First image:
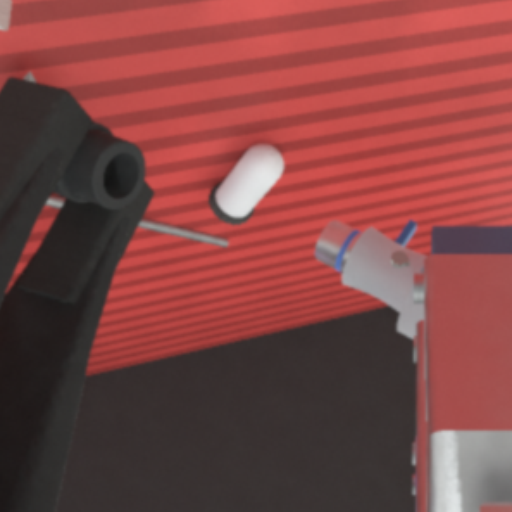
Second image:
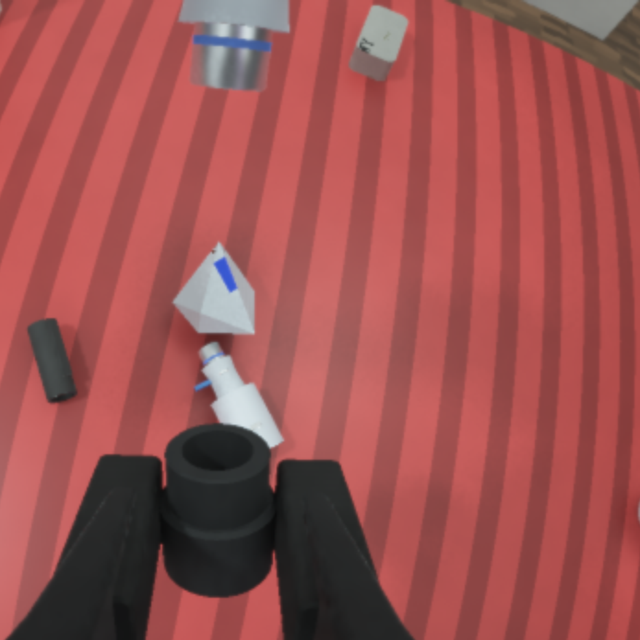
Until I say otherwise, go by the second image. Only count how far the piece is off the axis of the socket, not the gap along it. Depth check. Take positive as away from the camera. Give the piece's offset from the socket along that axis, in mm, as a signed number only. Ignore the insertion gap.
+4
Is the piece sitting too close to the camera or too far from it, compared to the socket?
Too far
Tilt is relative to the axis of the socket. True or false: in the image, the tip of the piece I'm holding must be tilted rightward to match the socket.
True
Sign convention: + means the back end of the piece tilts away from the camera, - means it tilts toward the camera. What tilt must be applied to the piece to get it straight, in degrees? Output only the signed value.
+4
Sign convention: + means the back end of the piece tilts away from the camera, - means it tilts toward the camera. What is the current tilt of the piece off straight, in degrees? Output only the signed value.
-4
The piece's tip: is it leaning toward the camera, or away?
away
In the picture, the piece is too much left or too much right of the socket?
Too much right
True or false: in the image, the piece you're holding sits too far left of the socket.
False
